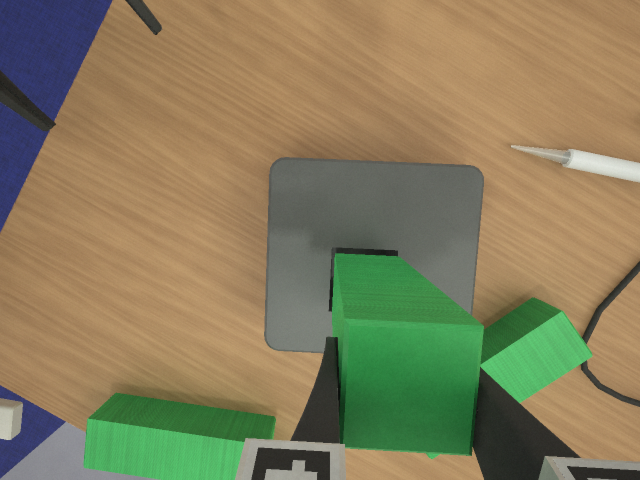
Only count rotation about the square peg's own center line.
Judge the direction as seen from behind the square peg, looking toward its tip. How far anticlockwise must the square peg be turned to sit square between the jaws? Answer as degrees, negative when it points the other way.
0
